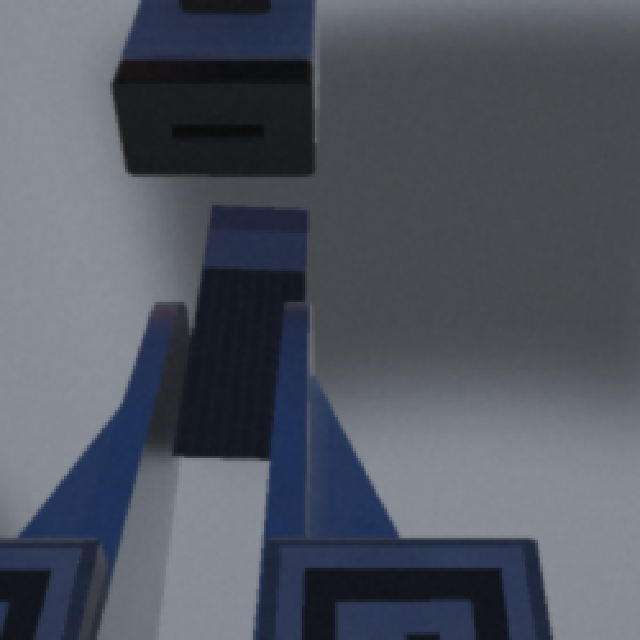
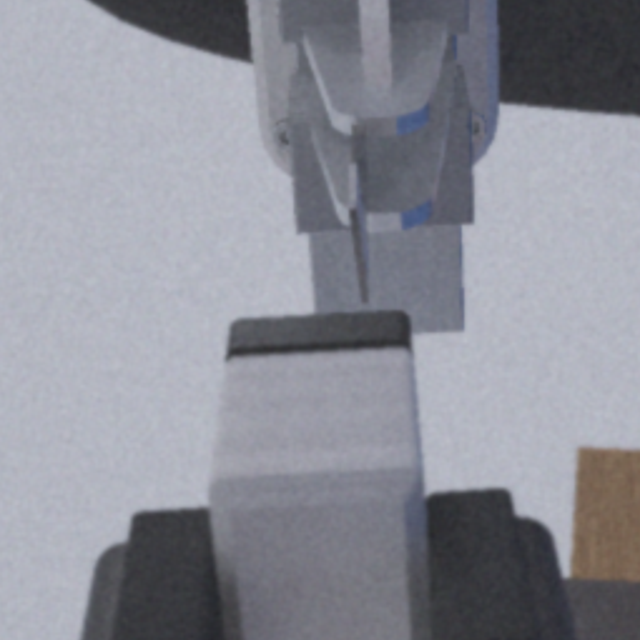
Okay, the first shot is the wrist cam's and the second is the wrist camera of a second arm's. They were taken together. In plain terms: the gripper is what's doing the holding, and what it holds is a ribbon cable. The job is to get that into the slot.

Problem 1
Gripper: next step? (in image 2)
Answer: Roll the ribbon cable 4 degrees anticlockwise, as seen from its back end. Move the ribbon cable 2.9 mm to the left and 7.5 mm further from the camera. Then slide it straight in.
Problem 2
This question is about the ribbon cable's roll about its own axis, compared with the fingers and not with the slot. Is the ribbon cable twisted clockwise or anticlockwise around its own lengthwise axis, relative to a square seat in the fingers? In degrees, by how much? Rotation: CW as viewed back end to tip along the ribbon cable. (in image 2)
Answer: clockwise, 4 degrees
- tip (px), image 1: [260, 209]
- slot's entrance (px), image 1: [216, 131]
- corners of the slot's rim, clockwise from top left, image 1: [169, 126], [261, 126], [262, 137], [171, 137]
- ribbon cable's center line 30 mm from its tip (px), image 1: [238, 428]
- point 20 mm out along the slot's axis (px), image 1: [197, 235]
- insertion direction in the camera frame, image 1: [0.00, -0.63, 0.78]
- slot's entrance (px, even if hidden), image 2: [328, 435]
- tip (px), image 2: [358, 256]
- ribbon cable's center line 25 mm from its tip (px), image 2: [360, 149]
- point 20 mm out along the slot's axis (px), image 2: [329, 319]
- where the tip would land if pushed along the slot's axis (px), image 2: [361, 363]
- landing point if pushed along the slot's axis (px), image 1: [271, 110]
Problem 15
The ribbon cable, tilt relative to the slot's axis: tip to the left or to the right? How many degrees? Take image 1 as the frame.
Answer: 0 degrees
